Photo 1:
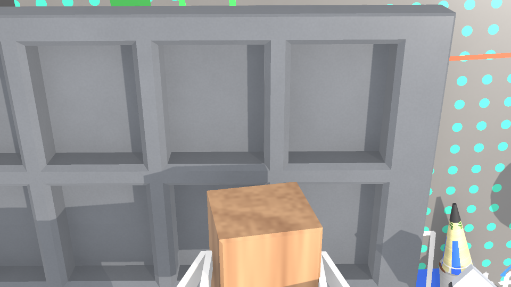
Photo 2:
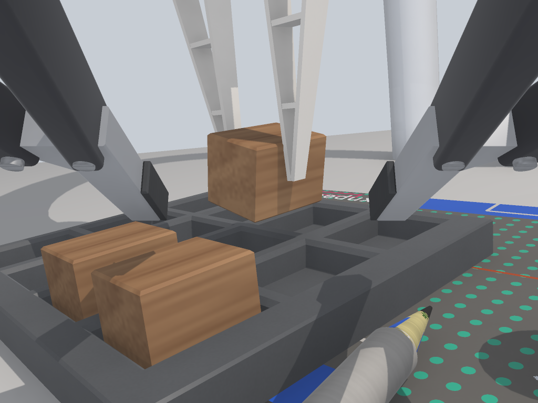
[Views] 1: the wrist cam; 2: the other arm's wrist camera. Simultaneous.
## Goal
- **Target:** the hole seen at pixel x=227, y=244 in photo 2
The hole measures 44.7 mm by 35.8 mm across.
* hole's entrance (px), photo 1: x=218, y=237
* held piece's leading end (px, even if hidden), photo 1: x=252, y=234
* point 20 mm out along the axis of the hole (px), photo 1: x=215, y=269
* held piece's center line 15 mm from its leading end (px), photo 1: x=261, y=259
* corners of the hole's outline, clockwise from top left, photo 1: x=168, y=187, x=264, y=187, x=264, y=283, x=176, y=283
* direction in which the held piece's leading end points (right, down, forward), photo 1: [-0.20, -0.40, 0.89]
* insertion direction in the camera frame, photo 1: [-0.01, -0.41, 0.91]
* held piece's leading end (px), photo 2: x=265, y=202
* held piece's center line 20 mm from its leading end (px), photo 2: x=266, y=158
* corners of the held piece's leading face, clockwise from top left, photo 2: x=211, y=202, x=273, y=185, x=318, y=201, x=255, y=222
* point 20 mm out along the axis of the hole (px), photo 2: x=222, y=201
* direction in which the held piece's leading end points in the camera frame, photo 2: [-0.03, 0.93, 0.36]
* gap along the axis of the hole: 17.9 mm
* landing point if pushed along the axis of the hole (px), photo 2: x=269, y=241
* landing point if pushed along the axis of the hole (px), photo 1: x=252, y=207

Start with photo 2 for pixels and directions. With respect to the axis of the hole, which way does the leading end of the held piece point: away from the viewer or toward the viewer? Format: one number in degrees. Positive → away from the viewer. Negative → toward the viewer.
9

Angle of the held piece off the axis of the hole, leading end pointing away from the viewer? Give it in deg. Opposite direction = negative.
9

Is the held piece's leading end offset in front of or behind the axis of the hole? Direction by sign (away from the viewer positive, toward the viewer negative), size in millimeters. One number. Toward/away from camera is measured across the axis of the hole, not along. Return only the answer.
-2.0

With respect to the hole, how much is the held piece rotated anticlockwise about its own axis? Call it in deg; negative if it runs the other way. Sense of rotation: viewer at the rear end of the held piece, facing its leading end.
0

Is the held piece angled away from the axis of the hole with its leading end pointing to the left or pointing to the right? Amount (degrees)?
7 degrees left

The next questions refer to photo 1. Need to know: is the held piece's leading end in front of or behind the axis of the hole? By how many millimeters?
14.3 mm in front

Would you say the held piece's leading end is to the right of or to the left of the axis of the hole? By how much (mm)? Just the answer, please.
12.4 mm right
